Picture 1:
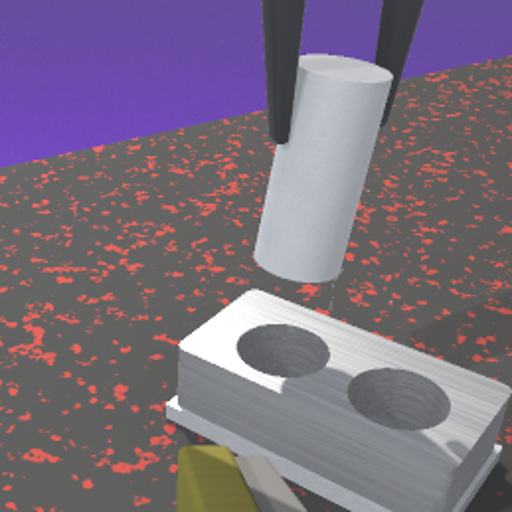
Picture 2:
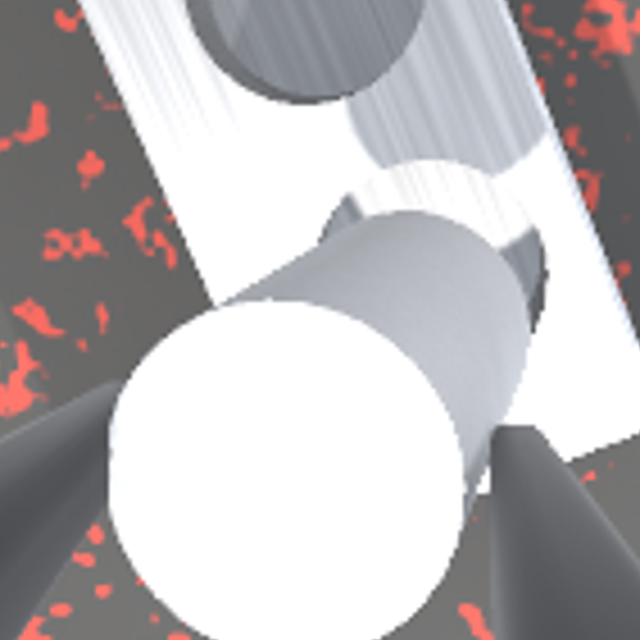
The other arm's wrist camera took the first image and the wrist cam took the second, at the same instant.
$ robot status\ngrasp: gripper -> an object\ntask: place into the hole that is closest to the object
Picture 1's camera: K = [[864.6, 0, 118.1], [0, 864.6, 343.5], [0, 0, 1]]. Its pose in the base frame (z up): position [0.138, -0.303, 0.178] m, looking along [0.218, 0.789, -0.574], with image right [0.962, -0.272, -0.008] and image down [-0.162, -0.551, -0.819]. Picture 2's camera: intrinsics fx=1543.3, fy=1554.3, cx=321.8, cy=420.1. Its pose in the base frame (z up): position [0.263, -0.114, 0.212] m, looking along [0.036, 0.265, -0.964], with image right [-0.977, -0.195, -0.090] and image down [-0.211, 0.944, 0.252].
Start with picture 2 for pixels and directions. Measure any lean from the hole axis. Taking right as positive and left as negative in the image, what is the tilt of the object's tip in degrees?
7°
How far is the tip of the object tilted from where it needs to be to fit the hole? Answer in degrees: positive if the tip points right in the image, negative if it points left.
+7°
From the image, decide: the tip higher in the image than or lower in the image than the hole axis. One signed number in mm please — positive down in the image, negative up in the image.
0.6
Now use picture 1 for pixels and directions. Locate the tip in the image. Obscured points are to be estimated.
x=296, y=261
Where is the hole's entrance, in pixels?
x=282, y=349
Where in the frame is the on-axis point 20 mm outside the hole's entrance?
x=288, y=301
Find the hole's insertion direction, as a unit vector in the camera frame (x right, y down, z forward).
[0.01, 0.82, 0.57]
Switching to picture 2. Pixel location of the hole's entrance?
x=429, y=279
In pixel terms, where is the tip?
x=407, y=334
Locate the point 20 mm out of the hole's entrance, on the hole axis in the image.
x=425, y=306
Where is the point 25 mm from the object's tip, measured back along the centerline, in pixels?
x=369, y=379
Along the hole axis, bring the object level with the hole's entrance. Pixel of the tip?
x=416, y=284
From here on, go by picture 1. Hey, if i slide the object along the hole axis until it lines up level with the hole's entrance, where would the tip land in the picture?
x=285, y=347
